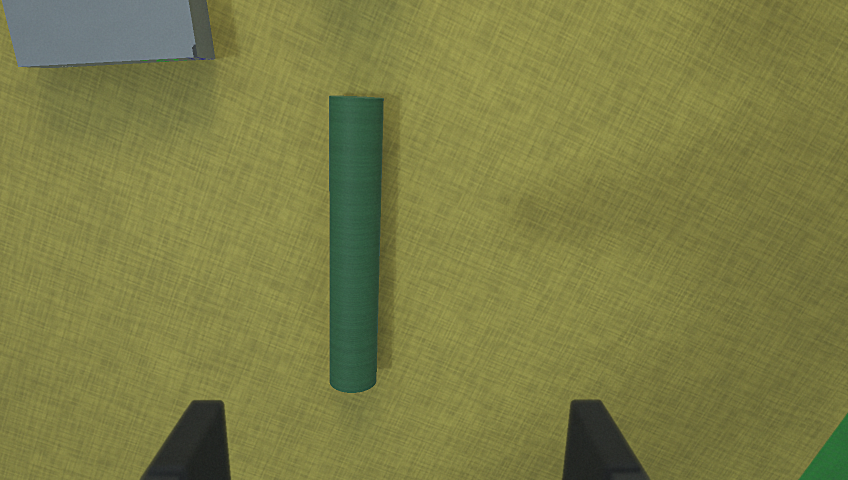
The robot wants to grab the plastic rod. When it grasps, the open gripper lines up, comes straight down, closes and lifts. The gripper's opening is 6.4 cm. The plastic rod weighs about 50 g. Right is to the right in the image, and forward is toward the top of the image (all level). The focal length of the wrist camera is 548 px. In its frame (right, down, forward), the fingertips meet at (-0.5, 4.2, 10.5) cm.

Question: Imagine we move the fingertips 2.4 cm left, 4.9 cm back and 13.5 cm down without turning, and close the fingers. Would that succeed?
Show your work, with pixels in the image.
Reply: Open fingertips: (278, 353) and (420, 353)
Their height above the table: 2.6 cm
Way in: clear.
Between the pads: nothing. They close 0.4 cm short of it.
Answer: No

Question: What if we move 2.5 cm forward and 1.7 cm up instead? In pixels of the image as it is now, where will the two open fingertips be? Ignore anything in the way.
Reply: (177, 390) and (607, 389)

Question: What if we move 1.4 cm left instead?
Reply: (155, 461) and (492, 459)
